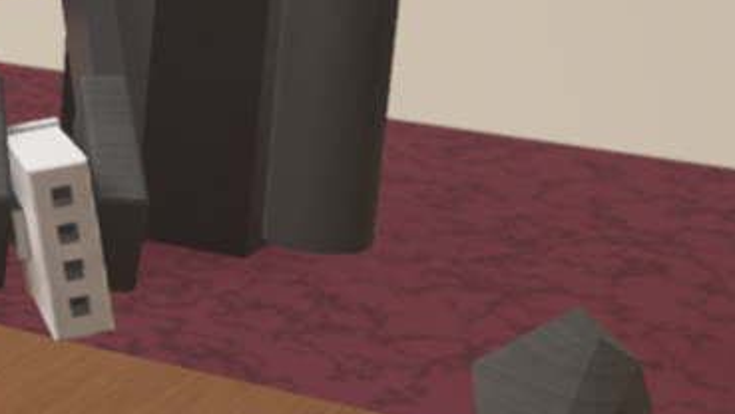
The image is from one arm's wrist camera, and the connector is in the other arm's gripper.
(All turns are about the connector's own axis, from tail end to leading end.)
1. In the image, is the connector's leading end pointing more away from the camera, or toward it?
Toward
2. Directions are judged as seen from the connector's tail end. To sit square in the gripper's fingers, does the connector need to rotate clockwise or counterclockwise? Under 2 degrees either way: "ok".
Counterclockwise
